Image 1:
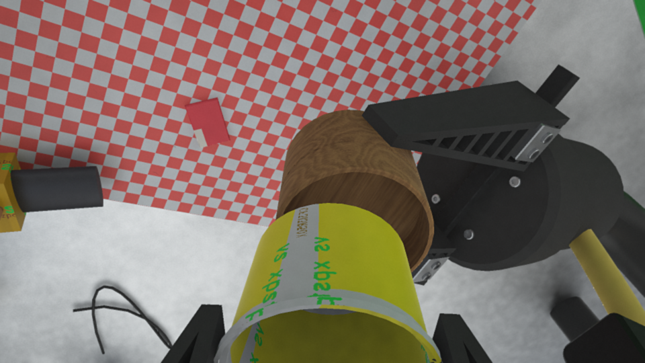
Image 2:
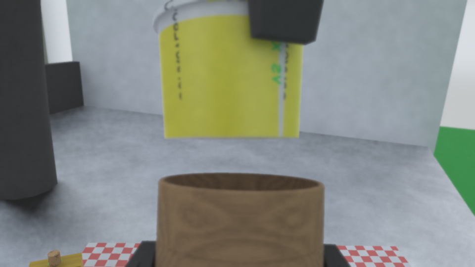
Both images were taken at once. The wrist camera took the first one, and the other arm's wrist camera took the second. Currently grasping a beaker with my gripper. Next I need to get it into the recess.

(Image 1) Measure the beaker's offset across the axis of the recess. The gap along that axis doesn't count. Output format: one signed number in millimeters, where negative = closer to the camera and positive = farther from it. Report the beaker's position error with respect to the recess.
-1
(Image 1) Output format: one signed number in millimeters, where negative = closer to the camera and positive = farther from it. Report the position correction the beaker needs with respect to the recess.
1
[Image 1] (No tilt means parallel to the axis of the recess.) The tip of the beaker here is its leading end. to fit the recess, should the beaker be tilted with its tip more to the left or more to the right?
left
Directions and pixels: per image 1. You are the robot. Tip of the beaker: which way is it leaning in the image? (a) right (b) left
a
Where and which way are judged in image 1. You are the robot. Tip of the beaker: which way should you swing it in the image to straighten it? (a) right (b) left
b
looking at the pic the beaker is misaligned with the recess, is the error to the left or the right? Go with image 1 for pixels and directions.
to the left
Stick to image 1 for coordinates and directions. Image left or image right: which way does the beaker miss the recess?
Image left
